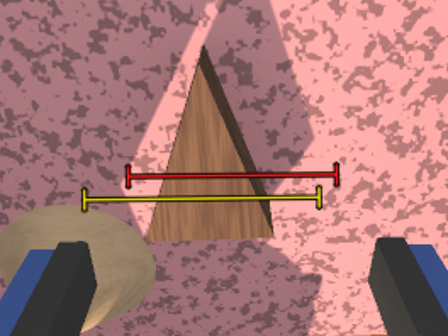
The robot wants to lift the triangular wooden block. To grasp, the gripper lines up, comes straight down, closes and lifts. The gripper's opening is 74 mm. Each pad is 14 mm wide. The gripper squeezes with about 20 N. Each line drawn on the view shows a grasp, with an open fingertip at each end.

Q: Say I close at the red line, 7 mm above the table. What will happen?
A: It's held firmly, and lifts cleanly.
